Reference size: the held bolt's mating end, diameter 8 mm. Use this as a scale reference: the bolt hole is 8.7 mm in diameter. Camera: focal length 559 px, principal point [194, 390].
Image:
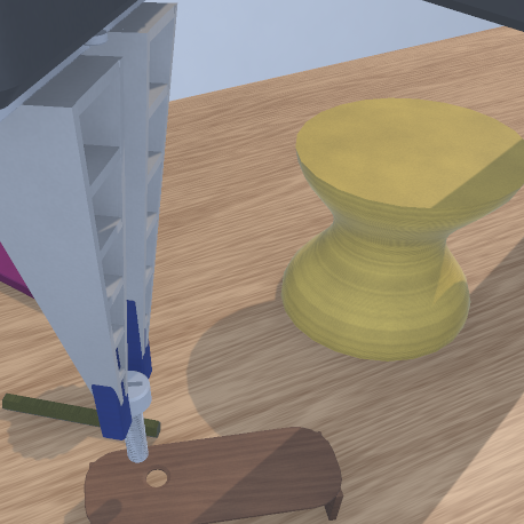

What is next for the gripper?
Tilt the held bolt's top 3 degrees nearer to the camera, pivoting on its lower end. Move the held bolt 5 mm to the right. Then push it straight in.
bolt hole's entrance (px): [156, 476]
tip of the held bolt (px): [138, 454]
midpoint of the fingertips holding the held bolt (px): [128, 401]
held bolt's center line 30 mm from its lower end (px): [129, 401]
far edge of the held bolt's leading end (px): [136, 447]
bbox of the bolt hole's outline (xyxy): [145, 467, 167, 486]
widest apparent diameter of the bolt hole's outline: 21 px
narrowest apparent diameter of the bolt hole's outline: 18 px
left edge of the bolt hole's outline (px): [145, 478]
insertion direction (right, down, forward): [0.04, 0.65, 0.76]
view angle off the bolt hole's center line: 32 degrees
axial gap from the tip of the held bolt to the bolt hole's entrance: 18 mm
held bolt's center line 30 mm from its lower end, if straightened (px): [128, 405]
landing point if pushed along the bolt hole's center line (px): [143, 479]
